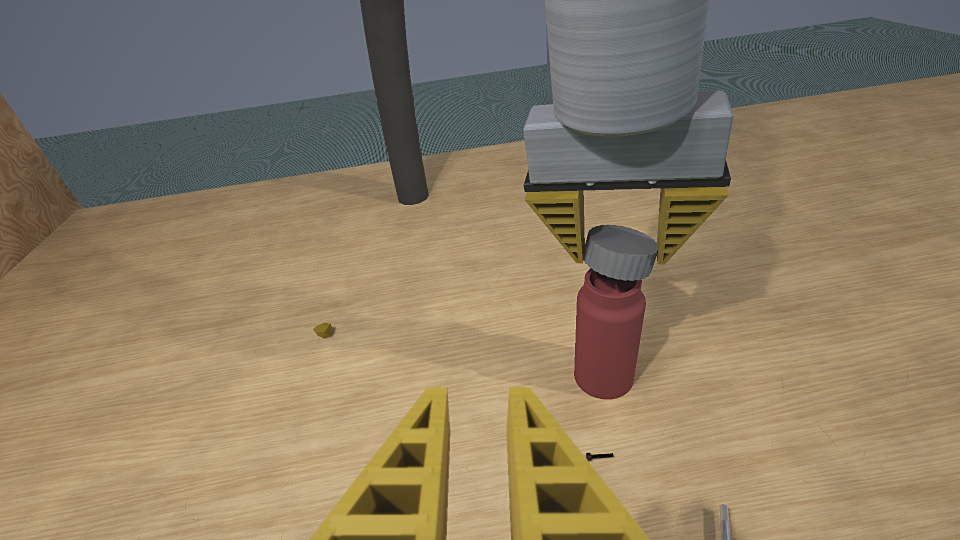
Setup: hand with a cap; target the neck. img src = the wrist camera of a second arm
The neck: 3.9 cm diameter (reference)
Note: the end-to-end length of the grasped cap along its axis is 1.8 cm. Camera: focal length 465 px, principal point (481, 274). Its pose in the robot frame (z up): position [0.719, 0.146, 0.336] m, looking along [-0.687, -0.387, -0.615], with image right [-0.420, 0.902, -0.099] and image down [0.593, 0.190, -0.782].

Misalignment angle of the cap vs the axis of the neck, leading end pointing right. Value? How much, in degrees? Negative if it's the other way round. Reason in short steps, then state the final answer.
Leading end at (616, 262)
10 mm back along its center line: (620, 249)
If it were straight, that would be at (617, 251)
The difference has a component of 2.5 px right
At about 1.55 px/mm, that's 2.5 / 1.55 = 1.6 mm
Its back end leans asin(1.6 / 10) = 9° that way, so its leading end points left
So: -9
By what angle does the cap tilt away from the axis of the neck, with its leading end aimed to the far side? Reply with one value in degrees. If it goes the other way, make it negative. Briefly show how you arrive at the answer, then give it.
Leading end at (616, 262)
10 mm back along its center line: (620, 249)
If it were straight, that would be at (617, 251)
The difference has a component of 1.6 px to the far side
At about 0.86 px/mm, that's 1.6 / 0.86 = 1.9 mm
Its back end leans asin(1.9 / 10) = 11° that way, so its leading end points to the near side
So: -11
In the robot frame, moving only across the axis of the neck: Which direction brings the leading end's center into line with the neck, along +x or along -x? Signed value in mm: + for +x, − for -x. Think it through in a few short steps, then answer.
Move right ≈ -1.3 mm, along [-0.16, 0.99, 0.00]
Move to the far side ≈ -1.0 mm, along [-0.99, -0.16, 0.00]
x: -1.3 × -0.16 + -1.0 × -0.99 = 1.2 mm
So: 1.2
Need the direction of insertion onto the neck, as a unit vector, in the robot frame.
[0.00, 0.00, -1.00]
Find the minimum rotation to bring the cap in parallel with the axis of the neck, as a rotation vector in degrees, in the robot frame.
[7, 12, 0]
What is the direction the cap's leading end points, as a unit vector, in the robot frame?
[0.21, -0.13, -0.97]
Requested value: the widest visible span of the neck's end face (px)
55 px
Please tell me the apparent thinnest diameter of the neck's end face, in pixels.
33 px
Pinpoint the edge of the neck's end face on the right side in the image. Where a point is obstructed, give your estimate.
(640, 281)
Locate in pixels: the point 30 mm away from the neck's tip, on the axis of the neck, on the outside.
(616, 243)
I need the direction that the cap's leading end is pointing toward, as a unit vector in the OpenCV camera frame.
[-0.11, 0.86, 0.50]
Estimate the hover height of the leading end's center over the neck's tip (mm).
13.3 mm
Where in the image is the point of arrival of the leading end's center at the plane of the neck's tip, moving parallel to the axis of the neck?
(614, 278)
